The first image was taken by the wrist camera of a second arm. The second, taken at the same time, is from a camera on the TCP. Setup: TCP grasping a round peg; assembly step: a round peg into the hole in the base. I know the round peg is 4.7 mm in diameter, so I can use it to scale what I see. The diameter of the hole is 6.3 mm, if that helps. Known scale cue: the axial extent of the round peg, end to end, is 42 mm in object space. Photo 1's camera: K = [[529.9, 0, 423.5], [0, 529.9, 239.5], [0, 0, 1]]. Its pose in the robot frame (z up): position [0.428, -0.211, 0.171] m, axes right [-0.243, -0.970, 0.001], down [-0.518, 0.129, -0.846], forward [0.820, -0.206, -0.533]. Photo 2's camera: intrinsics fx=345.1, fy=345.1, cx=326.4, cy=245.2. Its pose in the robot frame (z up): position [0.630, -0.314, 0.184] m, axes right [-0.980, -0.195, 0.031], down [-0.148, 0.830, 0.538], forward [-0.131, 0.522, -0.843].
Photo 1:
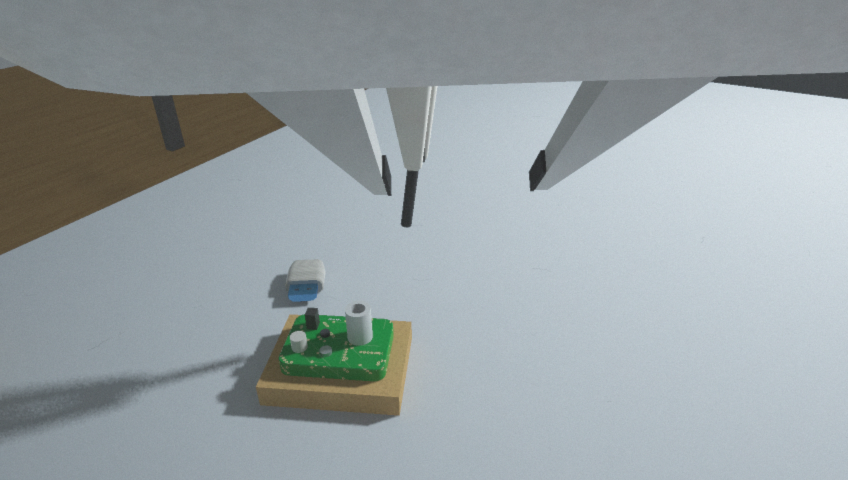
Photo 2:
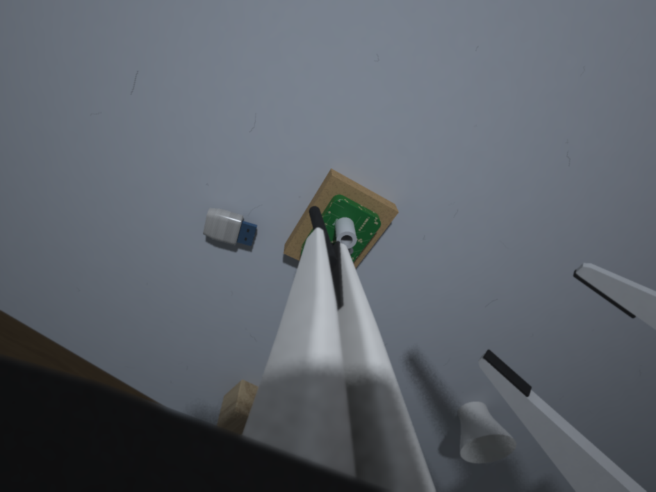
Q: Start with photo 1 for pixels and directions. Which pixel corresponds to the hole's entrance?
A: [357, 308]

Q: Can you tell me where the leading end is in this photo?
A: [406, 224]

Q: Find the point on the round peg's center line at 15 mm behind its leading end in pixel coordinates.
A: [409, 194]

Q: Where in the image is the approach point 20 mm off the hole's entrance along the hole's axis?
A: [354, 268]

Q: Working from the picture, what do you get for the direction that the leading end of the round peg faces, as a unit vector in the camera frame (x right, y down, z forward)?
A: [-0.12, 0.80, 0.59]

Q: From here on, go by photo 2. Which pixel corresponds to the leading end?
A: [314, 211]

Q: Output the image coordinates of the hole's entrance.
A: [346, 240]

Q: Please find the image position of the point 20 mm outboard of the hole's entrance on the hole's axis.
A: [350, 262]

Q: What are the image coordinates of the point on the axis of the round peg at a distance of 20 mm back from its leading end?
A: [320, 232]

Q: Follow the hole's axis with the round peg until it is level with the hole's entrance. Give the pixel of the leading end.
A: [314, 188]

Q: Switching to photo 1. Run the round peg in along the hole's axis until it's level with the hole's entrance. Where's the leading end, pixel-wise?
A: [407, 270]

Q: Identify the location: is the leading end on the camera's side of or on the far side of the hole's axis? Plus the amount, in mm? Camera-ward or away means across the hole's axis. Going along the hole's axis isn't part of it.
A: 25.0 mm to the far side

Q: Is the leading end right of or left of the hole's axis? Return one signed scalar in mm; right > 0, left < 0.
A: 21.8

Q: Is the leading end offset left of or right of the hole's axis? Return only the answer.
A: right

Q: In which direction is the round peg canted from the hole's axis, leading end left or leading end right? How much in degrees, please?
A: 6.5 degrees left

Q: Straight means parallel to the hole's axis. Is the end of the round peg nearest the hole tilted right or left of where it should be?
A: left

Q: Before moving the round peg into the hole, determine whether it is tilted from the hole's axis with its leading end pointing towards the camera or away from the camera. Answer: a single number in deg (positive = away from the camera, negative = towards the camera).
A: 4.6

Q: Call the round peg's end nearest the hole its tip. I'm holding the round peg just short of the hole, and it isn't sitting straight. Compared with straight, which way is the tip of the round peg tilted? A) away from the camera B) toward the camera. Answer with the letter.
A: A

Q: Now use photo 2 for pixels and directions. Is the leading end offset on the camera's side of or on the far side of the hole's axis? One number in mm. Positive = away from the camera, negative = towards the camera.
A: -30.3

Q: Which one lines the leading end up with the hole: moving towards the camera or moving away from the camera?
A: away
